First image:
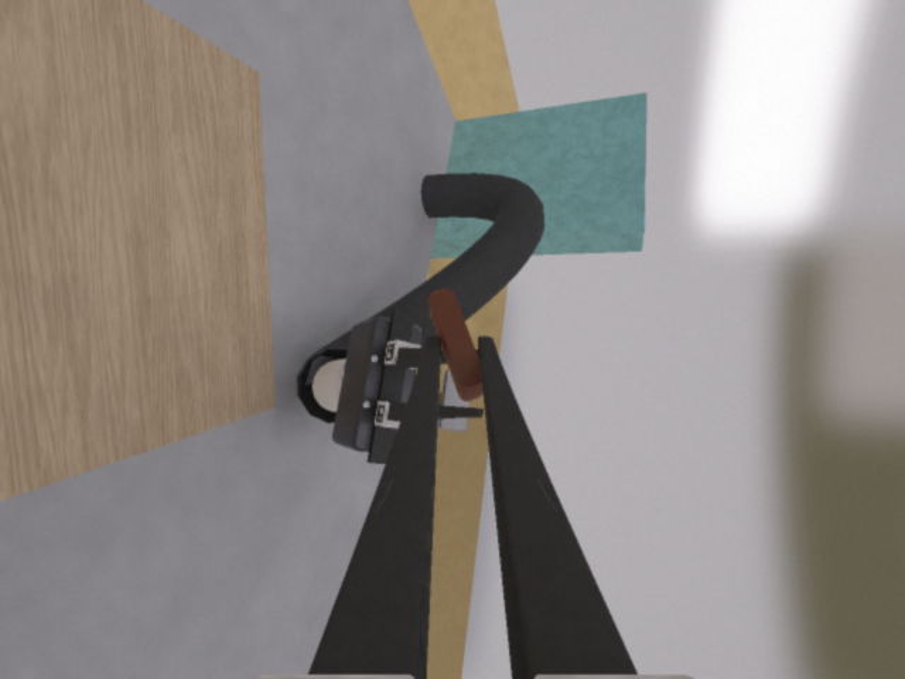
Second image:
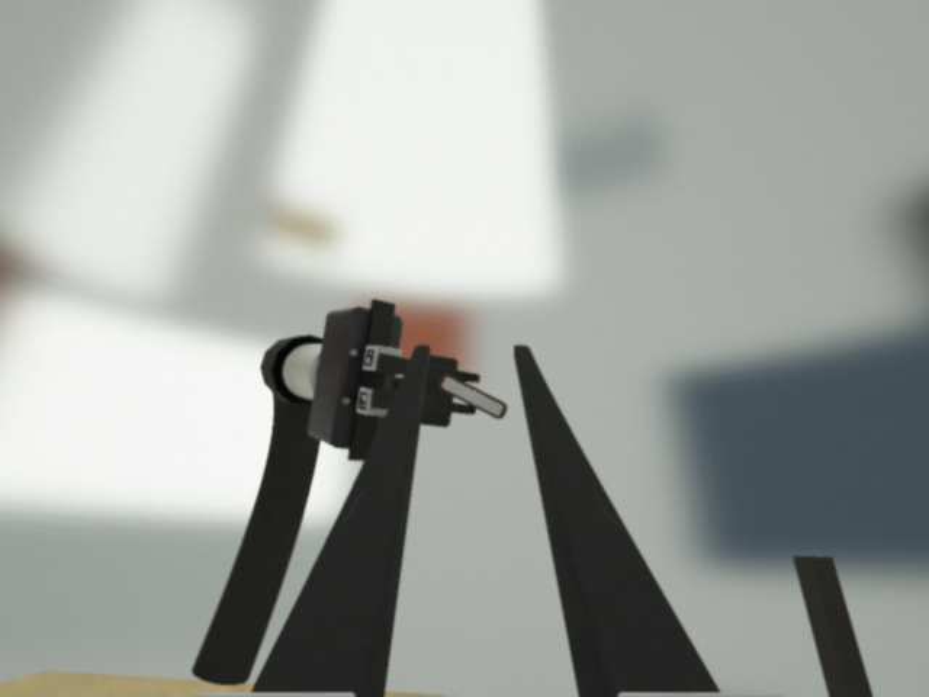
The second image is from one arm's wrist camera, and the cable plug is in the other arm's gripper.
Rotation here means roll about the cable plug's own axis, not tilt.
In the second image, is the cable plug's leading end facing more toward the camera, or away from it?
toward

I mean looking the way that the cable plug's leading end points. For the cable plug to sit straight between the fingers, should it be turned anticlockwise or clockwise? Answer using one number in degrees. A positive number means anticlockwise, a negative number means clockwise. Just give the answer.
-19

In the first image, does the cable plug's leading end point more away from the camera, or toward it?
away
